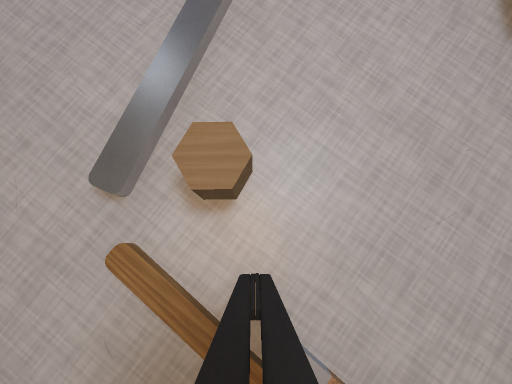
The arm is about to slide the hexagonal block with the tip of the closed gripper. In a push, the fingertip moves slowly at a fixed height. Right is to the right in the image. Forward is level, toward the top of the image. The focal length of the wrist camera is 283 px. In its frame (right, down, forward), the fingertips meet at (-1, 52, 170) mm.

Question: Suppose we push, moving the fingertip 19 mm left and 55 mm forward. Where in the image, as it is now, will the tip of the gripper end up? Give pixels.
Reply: (224, 188)

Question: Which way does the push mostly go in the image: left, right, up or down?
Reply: up

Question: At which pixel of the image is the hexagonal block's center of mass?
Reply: (216, 164)

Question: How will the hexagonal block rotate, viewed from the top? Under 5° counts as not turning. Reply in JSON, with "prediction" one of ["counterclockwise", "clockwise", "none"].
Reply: {"prediction": "none"}

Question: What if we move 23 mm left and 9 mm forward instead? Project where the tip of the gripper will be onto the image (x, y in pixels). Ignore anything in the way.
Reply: (216, 262)

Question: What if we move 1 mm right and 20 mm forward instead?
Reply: (256, 244)

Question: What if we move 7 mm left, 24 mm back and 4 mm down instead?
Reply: (244, 319)
